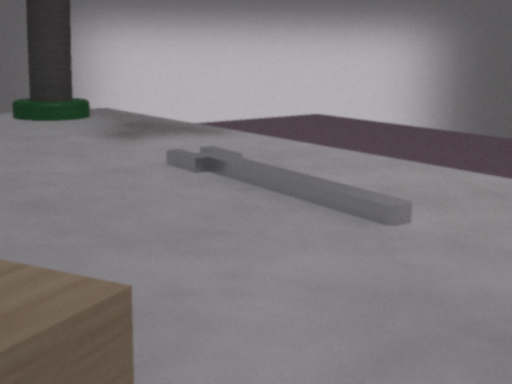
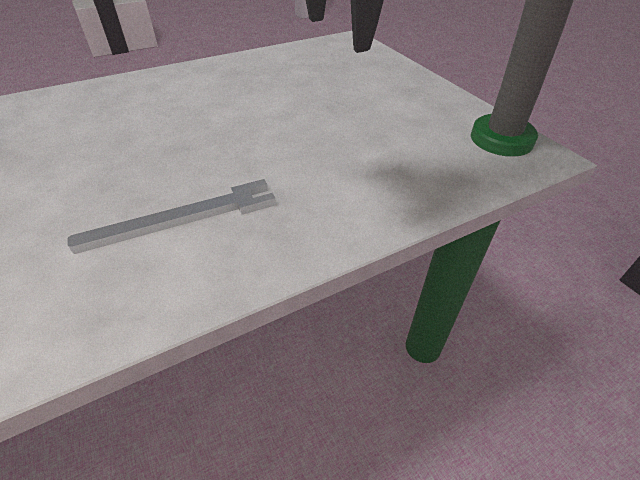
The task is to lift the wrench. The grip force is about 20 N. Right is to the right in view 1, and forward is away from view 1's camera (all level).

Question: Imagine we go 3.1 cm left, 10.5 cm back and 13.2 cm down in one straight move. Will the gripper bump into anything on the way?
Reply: No
